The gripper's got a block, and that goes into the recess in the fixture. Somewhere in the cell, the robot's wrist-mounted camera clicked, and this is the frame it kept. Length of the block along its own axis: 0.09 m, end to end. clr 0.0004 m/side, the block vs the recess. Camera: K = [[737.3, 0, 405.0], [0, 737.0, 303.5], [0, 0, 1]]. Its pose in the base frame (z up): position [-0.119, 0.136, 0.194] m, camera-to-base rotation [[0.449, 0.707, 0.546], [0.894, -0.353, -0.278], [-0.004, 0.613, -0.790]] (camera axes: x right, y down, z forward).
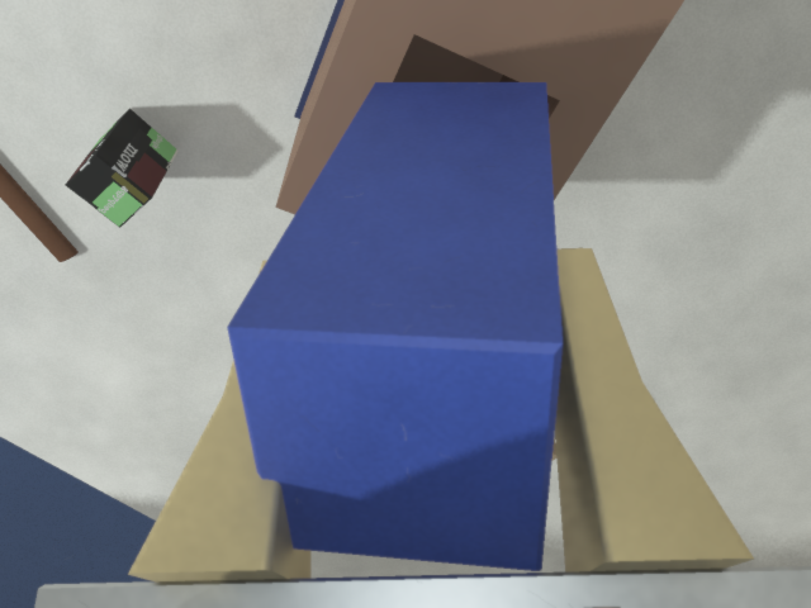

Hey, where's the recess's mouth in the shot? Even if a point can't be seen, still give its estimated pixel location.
(452, 137)
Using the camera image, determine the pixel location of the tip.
(459, 161)
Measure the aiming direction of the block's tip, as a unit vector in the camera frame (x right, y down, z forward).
[0.14, -0.54, 0.83]
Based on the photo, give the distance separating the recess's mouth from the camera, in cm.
17.0 cm
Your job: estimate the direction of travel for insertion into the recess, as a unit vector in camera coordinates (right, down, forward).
[0.00, -0.61, 0.79]
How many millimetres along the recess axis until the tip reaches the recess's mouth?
11.2 mm
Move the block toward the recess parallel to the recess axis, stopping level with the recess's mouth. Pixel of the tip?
(457, 138)
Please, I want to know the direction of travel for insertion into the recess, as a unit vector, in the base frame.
[0.00, 0.00, -1.00]
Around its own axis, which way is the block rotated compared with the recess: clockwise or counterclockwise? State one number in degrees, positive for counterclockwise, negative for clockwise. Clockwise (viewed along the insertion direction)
26.7
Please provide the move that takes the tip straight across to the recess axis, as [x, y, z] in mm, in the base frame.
[-0.6, -0.9, 0.0]
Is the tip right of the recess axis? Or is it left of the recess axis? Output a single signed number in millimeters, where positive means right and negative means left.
1.0
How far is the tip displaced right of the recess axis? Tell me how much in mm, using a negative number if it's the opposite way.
1.0
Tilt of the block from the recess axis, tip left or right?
right
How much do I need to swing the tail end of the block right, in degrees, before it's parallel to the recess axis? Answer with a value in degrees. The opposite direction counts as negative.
7.1
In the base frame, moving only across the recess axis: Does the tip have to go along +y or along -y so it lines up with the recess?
-y
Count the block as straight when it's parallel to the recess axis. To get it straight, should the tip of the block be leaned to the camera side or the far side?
Lean it 6.0° to the camera side.
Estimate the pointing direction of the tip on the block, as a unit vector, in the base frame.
[0.14, 0.08, -0.99]
